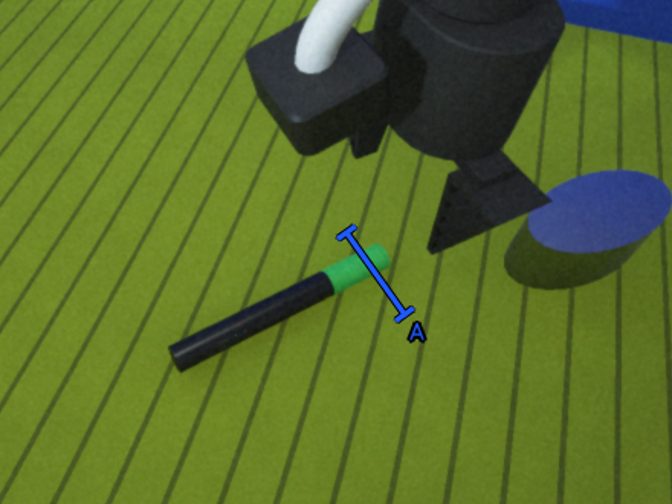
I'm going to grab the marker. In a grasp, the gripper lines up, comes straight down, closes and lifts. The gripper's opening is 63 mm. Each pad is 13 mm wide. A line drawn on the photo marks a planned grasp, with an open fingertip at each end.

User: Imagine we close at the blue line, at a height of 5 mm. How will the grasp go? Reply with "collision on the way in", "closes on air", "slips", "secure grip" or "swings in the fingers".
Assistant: secure grip
